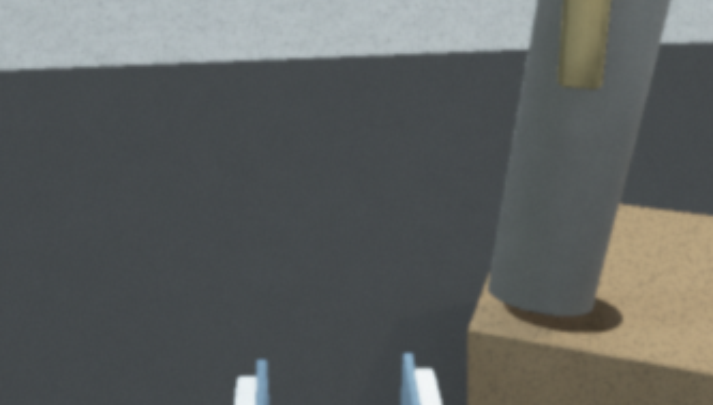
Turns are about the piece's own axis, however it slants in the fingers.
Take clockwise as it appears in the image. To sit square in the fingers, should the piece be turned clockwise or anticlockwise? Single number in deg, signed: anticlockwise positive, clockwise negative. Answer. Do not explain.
-6.7
